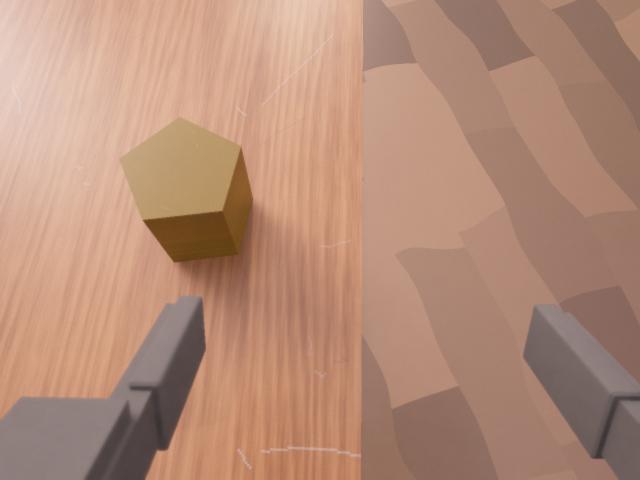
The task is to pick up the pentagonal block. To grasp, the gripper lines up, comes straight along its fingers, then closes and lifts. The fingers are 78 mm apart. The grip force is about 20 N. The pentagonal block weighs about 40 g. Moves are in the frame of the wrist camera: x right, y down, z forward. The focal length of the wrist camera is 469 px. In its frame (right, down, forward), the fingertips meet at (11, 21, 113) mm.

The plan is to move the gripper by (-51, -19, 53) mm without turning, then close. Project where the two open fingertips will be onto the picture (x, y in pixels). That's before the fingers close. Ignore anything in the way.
(96, 243) and (317, 248)

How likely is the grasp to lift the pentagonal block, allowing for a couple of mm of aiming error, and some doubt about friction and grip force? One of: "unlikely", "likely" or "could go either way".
unlikely

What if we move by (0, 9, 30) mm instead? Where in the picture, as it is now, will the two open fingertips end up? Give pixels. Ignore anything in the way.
(228, 335) and (484, 340)

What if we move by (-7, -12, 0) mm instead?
(176, 273) and (499, 281)

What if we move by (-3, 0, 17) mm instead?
(210, 312) and (491, 318)

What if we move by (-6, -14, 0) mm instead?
(179, 265) and (502, 273)

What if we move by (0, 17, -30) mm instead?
(163, 449) and (600, 458)

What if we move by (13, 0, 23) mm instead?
(268, 309) and (535, 315)

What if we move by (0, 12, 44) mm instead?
(237, 336) and (469, 341)
